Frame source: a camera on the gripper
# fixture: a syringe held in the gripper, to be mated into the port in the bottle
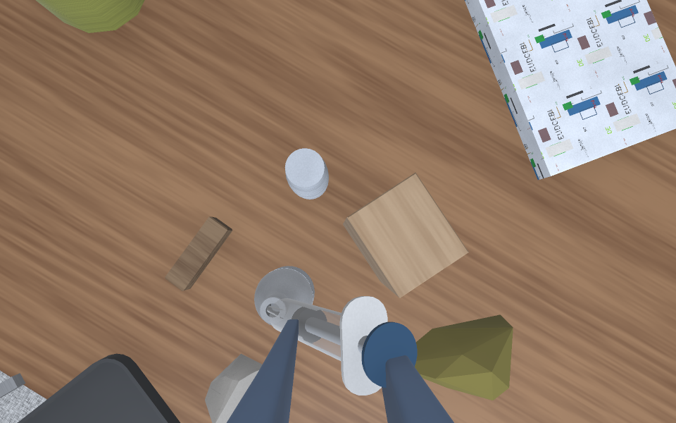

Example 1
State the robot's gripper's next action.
Swing the syringe's back end 26 deg to the left, pivoting on its tip. Shift the syringe 1.4 mm to the right. Then guide it straight in.
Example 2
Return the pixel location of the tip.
(269, 309)
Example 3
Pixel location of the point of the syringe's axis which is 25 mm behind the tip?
(286, 315)
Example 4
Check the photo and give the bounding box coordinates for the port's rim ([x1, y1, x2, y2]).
[265, 303, 279, 317]
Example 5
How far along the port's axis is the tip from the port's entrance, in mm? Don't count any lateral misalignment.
Unclear when looking along the axis: roughly 0 to 9 mm. A side view would settle it.
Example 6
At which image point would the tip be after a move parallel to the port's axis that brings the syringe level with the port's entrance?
(270, 308)
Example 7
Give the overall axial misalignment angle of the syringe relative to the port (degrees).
26
